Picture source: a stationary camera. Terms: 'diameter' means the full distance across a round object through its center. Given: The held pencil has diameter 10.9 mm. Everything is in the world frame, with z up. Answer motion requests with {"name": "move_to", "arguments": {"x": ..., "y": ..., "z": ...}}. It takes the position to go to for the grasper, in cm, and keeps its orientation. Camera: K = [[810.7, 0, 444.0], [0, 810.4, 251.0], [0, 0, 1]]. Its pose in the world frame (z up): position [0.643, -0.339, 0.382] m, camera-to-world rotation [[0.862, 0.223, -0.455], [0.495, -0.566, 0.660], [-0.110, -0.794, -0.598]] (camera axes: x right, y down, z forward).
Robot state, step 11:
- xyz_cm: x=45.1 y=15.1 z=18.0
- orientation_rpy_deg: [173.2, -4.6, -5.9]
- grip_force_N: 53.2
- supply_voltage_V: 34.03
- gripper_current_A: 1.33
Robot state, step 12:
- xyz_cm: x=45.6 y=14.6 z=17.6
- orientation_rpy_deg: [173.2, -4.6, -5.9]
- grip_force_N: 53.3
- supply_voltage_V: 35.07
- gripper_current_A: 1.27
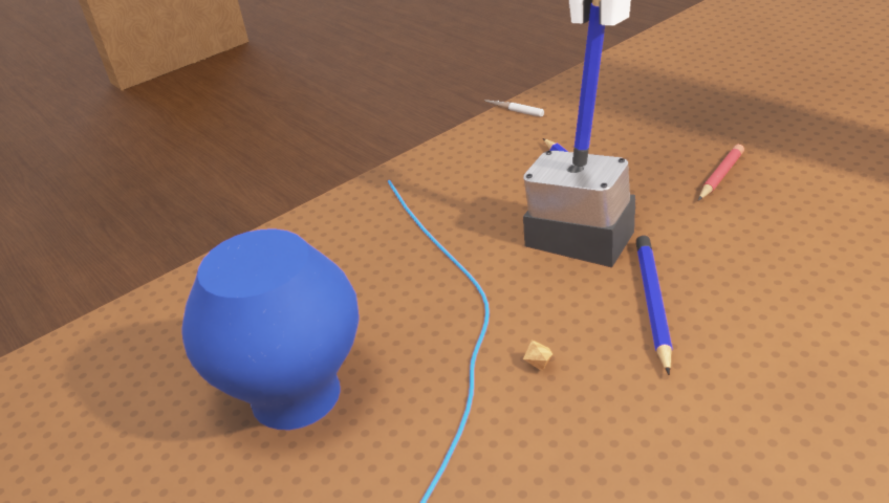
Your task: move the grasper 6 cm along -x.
{"name": "move_to", "arguments": {"x": 39.6, "y": 14.6, "z": 17.6}}
